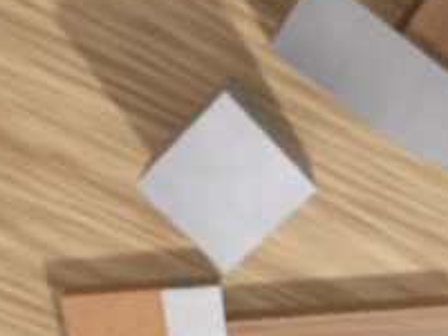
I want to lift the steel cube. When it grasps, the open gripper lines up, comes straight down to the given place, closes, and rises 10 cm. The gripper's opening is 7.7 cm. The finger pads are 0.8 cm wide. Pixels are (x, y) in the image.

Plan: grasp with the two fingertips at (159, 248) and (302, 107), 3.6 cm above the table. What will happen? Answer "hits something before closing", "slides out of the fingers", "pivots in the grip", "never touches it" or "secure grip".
secure grip
